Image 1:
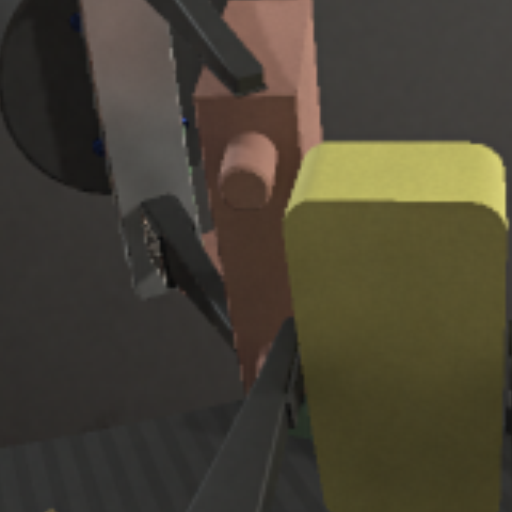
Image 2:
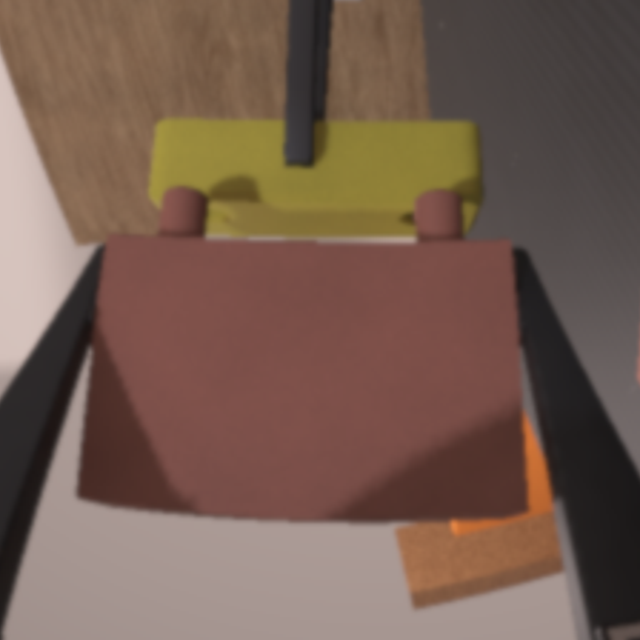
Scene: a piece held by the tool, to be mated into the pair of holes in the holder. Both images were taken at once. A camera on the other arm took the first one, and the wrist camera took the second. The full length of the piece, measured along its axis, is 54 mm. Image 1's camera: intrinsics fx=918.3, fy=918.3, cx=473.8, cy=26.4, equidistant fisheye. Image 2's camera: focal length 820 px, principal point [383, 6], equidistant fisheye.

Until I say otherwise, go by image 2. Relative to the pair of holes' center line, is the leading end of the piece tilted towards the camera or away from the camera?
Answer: Away

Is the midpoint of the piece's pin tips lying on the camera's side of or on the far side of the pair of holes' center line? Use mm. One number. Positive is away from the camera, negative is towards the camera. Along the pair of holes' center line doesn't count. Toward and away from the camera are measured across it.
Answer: -21.5

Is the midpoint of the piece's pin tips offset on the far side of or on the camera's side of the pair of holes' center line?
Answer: Camera's side
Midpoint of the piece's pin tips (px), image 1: [261, 303]
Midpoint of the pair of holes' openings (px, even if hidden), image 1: [393, 314]
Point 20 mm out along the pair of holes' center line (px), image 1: [402, 240]
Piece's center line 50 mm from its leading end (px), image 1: [281, 150]
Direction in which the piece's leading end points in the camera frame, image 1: [0.11, 0.37, -0.92]
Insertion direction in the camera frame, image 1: [-0.01, 0.38, -0.93]
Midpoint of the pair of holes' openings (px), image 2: [314, 218]
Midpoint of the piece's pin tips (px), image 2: [311, 197]
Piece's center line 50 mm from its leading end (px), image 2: [302, 494]
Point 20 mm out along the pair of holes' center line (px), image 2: [312, 318]
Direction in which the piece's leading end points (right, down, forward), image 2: [-0.01, -0.79, 0.62]
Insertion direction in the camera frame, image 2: [-0.01, -0.85, 0.52]
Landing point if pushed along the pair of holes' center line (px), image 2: [311, 183]
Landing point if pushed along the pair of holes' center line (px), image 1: [258, 314]

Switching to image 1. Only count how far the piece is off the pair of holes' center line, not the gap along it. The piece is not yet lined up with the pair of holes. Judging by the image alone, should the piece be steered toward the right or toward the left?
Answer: Toward the right
